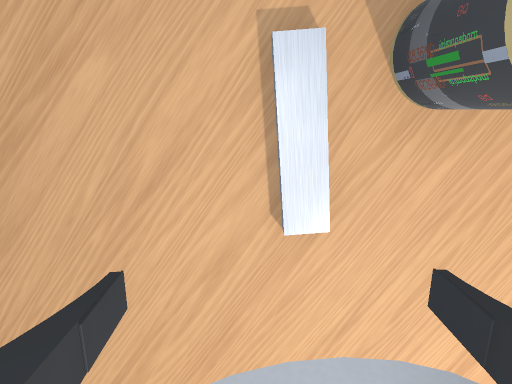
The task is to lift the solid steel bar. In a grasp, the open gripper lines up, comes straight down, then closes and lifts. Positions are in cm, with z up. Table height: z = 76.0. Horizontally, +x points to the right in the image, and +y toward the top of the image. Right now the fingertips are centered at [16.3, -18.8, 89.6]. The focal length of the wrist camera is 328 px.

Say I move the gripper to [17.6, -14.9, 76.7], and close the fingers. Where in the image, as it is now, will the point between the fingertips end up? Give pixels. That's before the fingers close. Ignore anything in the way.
[282, 142]

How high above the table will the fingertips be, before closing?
0.7 cm

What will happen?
It's held firmly, and lifts cleanly.

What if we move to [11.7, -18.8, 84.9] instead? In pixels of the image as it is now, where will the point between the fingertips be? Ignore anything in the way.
[177, 238]
